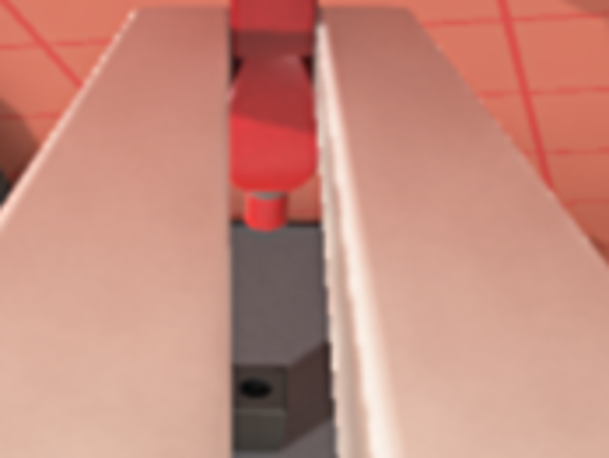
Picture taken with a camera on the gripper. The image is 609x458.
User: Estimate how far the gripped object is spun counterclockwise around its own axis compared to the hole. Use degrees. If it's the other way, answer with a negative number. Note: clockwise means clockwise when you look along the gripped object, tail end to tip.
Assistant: 2
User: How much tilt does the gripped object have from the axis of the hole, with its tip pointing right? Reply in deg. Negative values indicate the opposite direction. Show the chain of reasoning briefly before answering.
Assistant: Tip at [266, 220]
30 mm back along its center line: [272, 23]
If it were straight, that would be at [274, 115]
The difference has a component of 1.2 px left
At about 13.96 px/mm, that's 1.2 / 13.96 = 0.1 mm
Its tail end leans asin(0.1 / 30) = 0° that way
Answer: 0
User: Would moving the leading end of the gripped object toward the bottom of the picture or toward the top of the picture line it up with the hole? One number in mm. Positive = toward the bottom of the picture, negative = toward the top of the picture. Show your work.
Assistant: Tip at [266, 220], hole at [255, 388]
Gap along the axis ≈ 69.8 mm
Pushed straight in, it lands at [255, 370]
Its miss has a component of 18.1 px toward the top of the picture
Scale that way ≈ 8.64 px/mm
Offset = 18.1 / 8.64 = 2.1 mm
Answer: 2.1
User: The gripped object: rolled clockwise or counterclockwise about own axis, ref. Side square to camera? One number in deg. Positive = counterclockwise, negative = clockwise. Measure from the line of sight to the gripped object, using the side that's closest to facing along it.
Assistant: 3
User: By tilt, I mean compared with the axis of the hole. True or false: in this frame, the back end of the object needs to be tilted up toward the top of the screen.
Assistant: False
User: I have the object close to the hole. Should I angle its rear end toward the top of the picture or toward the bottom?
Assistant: Bottom
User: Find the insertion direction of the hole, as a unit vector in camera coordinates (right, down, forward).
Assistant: [0.00, 0.34, 0.94]
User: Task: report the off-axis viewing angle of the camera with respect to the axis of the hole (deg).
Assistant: 10
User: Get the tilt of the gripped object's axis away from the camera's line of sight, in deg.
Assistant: 28
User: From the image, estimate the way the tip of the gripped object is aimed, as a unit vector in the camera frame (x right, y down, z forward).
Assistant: [0.00, 0.56, 0.83]
